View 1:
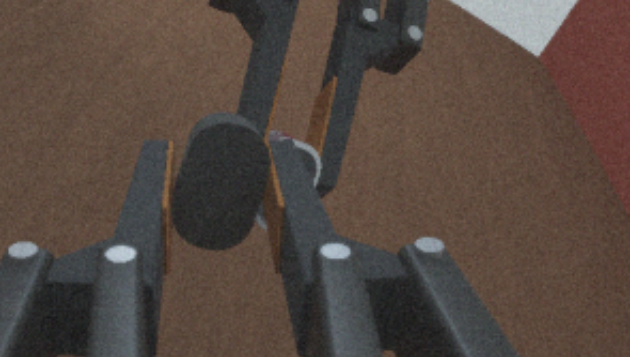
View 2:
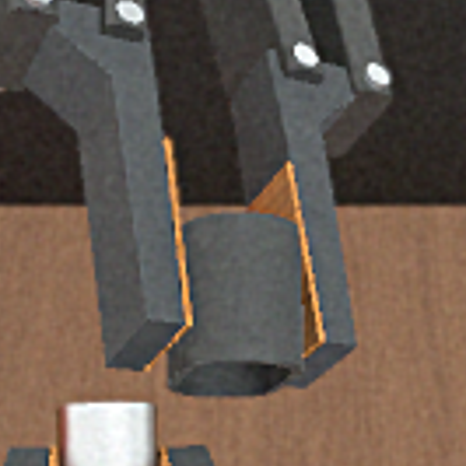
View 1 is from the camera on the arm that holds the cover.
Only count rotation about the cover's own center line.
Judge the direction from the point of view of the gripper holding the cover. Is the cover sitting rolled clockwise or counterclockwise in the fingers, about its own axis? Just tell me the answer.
Clockwise
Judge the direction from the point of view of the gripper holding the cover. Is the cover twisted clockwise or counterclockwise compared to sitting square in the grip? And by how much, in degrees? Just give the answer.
16.3° clockwise
